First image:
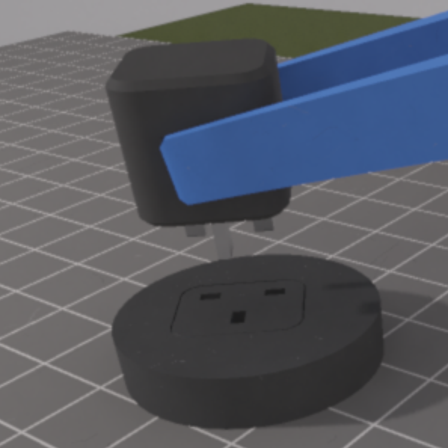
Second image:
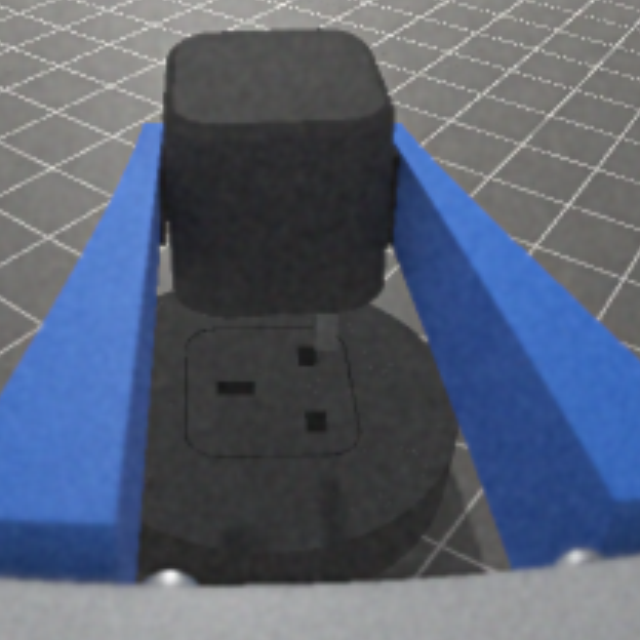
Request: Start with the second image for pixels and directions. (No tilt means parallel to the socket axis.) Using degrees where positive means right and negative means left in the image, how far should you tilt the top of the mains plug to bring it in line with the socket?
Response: 2°
